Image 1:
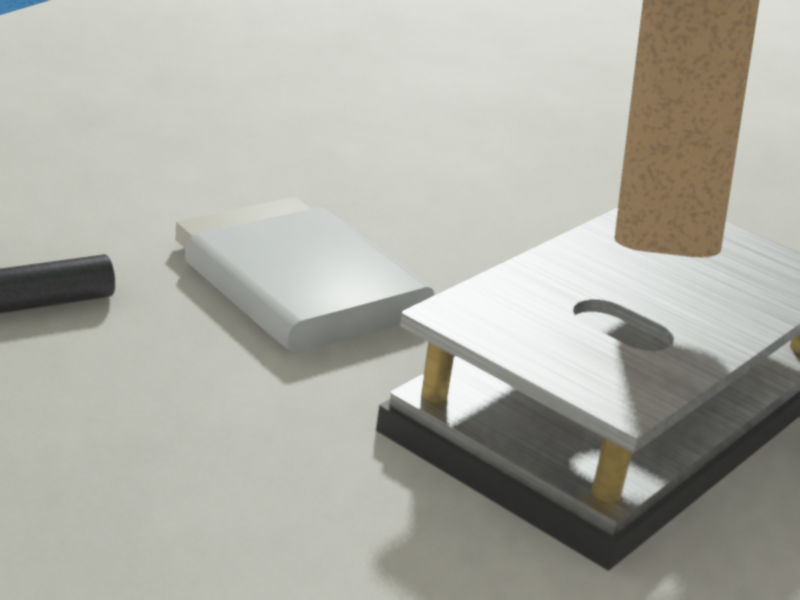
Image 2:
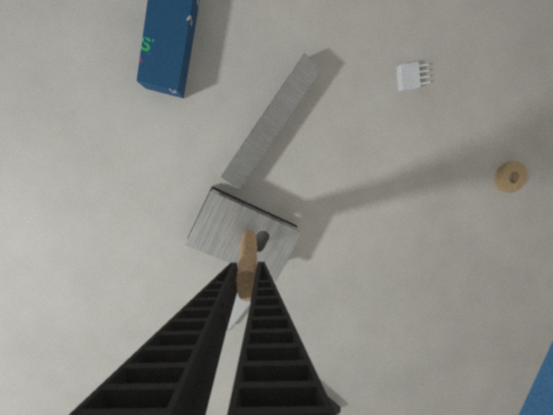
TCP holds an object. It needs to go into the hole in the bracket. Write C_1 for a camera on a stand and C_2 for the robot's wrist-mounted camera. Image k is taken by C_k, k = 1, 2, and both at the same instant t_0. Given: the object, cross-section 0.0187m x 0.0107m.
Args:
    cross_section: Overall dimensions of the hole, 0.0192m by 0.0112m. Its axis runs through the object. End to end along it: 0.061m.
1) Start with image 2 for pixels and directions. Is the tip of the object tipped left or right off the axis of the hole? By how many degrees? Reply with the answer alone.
Right, 6°
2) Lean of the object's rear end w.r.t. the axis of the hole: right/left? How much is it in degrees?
Left, 6°
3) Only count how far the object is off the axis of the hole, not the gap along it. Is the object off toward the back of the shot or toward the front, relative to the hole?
Toward the front
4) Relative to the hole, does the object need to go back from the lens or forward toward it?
Back from the lens, 6.6 mm.
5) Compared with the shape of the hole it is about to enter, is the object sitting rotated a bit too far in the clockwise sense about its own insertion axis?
No
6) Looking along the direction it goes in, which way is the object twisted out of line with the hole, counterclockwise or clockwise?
It's twisted 30° counterclockwise out of line.
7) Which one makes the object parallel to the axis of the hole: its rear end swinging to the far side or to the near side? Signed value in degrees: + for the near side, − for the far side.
4
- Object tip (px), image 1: (667, 243)
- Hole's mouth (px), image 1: (622, 324)
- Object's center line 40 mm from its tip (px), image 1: (698, 17)
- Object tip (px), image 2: (249, 241)
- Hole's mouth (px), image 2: (260, 241)
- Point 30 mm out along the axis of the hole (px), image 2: (265, 254)
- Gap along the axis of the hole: 12.3 mm
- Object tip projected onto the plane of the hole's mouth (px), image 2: (248, 236)
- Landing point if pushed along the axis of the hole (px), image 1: (652, 303)
